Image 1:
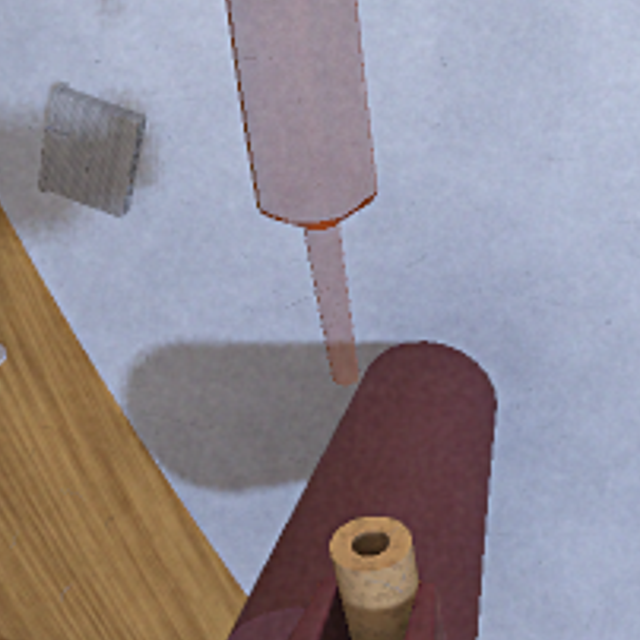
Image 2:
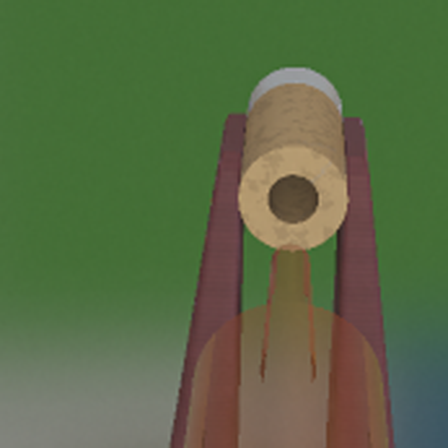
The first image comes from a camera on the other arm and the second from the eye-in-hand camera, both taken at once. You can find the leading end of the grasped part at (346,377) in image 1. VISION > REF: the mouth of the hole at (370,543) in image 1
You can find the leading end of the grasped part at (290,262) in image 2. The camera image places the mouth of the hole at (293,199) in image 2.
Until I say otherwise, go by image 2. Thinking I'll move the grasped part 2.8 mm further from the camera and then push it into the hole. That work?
Yes. It's already straight, so go ahead.
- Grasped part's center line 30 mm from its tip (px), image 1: (306,118)
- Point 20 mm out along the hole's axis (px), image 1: (343,405)
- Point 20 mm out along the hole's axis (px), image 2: (291,287)
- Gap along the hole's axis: 21.7 mm
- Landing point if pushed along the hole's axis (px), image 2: (292,169)
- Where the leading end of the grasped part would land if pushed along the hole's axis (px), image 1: (374,527)
